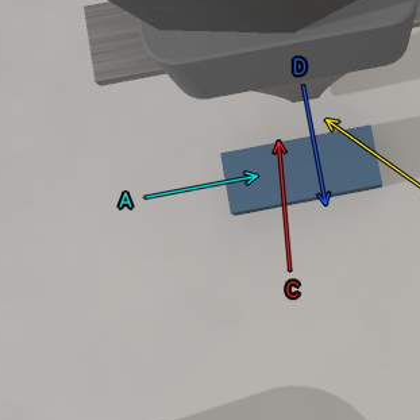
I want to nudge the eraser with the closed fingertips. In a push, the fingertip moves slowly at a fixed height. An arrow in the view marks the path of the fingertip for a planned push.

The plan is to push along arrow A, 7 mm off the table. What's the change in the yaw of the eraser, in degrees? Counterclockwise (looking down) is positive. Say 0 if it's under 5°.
0

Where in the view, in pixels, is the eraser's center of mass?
[302, 170]

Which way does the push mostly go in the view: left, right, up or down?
right
